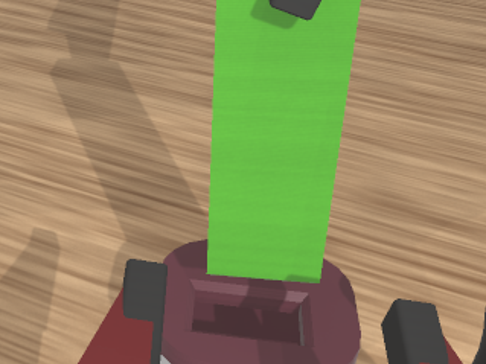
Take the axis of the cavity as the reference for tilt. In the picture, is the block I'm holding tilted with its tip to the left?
No
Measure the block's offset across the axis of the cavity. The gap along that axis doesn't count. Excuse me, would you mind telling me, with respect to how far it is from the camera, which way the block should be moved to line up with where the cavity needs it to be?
Nearer the camera
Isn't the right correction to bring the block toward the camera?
Yes
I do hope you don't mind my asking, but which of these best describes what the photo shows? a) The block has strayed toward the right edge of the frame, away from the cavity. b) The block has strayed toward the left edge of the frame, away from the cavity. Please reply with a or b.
a
